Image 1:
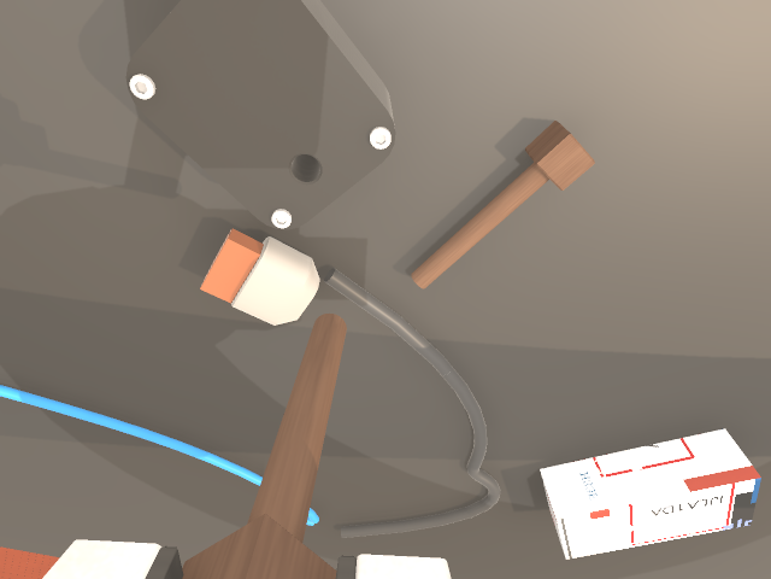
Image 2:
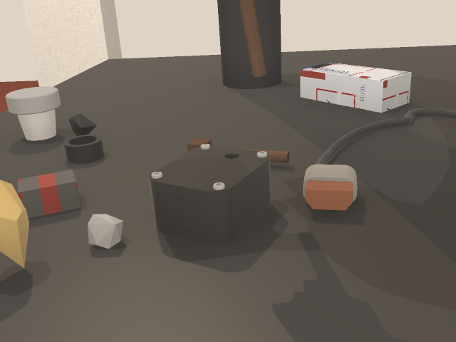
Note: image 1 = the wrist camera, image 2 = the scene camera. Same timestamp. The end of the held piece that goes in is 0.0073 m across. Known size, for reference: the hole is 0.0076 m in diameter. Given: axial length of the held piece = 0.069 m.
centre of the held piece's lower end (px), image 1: (330,327)
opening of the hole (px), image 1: (305,169)
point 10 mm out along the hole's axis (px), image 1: (301,184)
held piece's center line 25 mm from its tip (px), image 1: (311,398)
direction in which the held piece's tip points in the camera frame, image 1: [0.03, -0.43, 0.90]
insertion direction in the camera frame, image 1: [-0.04, -0.58, 0.81]
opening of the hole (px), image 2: (232,155)
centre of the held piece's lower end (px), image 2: (259,74)
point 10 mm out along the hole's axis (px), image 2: (231,138)
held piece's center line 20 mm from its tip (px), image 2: (252,37)
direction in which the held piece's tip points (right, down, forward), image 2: [0.20, 0.85, 0.48]
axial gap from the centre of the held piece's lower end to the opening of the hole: 39.7 mm
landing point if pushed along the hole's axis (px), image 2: (261,145)
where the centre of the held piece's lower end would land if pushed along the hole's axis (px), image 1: (338,238)
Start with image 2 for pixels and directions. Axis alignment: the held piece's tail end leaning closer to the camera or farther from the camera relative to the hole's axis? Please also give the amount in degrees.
8 deg closer
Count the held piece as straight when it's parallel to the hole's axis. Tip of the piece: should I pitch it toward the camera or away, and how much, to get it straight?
Toward, 8°
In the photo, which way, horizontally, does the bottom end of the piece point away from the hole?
Right
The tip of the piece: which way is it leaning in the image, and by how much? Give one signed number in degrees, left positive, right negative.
-8°
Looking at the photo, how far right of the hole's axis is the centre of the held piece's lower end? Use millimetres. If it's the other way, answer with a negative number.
+16.6
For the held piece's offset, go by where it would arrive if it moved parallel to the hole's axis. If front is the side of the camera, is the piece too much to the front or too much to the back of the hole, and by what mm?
Too much to the back, 14.9 mm.
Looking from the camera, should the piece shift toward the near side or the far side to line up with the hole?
Near side
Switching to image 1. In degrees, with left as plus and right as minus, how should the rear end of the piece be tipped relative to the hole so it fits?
-6°
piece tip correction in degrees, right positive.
-6
